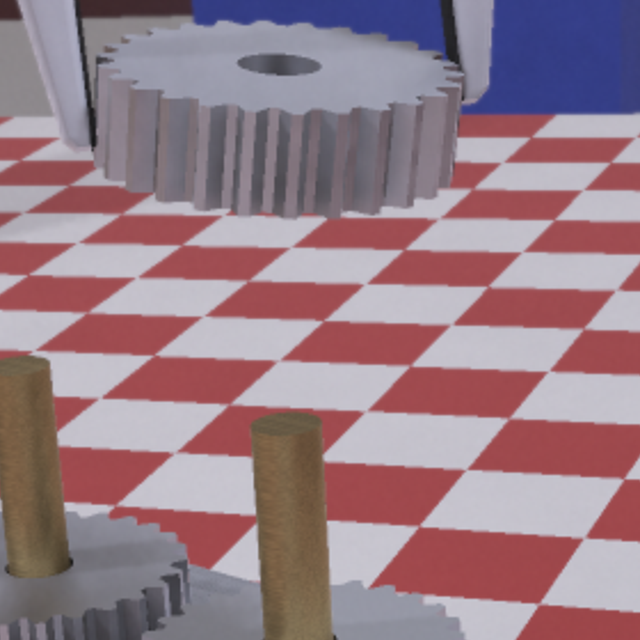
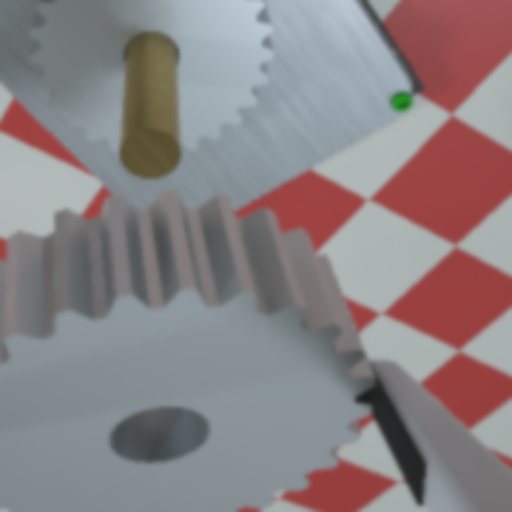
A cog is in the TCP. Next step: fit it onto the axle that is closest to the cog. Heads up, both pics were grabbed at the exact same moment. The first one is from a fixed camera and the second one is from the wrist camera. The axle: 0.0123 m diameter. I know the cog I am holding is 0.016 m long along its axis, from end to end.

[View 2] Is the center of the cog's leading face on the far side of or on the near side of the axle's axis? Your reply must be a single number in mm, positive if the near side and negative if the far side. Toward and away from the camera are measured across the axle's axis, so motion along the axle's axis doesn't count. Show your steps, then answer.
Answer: View 2: leading end at (147, 336), axle at (150, 154)
View 1: leading end at (272, 164), axle at (285, 423)
Let g be the gap along the axis, d the offset away from view 2's camera, and s the offset to the right in view 2
s ≈ 0.0 mm
In view 2 it looks 27.3 mm out along the axis: 0.58 g + 0.82 d = 27.3
In view 1 it looks 42.1 mm out along the axis: 0.95 g - 0.32 d + 0.05 s = 42.1
Solving: g = 44.8 mm, d = 1.6 mm
=> -1.6
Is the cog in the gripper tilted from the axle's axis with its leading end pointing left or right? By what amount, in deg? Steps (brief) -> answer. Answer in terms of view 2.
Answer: Leading end at (147, 336)
10 mm back along its center line: (154, 395)
If it were straight, that would be at (146, 392)
The difference has a component of 8.5 px right
At about 7.17 px/mm, that's 8.5 / 7.17 = 1.2 mm
Its rear end leans asin(1.2 / 10) = 7° that way, so its leading end points left
=> left, 7°
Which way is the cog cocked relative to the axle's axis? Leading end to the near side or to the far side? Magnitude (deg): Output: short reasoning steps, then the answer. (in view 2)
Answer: If it were straight, the cog would be seen about 49° from end-on
It's seen about 53° from end-on
Its rear end leans 53 - 49 = 4° to the far side, so its leading end points to the near side
=> near side, 4°
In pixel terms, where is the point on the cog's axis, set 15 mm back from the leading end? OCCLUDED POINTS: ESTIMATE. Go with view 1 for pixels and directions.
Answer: (278, 71)
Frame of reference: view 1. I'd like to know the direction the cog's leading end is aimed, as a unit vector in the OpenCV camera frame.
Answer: [-0.03, 0.87, 0.49]
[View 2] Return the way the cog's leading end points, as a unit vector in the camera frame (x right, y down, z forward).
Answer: [-0.12, -0.62, 0.78]
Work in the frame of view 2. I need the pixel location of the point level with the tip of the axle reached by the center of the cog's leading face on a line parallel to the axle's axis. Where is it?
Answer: (149, 161)
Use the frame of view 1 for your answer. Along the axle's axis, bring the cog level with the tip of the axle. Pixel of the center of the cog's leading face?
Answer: (287, 426)
